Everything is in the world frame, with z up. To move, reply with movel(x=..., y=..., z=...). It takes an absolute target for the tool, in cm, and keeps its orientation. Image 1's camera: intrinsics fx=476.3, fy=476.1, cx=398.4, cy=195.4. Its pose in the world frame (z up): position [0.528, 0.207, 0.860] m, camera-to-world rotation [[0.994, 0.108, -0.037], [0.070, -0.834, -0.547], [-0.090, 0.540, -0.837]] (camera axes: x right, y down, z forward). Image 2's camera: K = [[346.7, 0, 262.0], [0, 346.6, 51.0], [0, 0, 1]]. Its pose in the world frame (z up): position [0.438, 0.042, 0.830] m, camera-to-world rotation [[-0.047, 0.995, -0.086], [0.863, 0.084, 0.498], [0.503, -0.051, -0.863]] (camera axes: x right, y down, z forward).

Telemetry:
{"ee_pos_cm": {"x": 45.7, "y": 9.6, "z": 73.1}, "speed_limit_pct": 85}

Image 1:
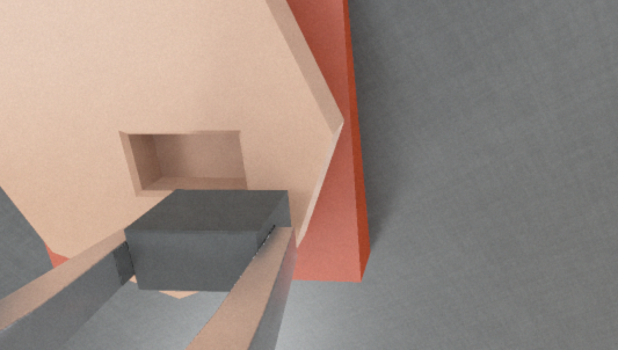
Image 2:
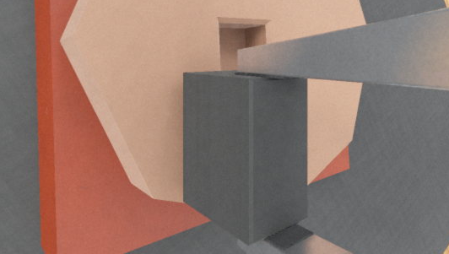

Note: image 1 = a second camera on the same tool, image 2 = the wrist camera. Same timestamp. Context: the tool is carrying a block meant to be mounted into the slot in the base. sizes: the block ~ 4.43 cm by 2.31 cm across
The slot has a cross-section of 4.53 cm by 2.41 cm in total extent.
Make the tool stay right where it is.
movel(x=45.7, y=9.6, z=73.1)
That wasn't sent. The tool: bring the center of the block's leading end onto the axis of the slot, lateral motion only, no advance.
movel(x=43.7, y=11.4, z=72.8)
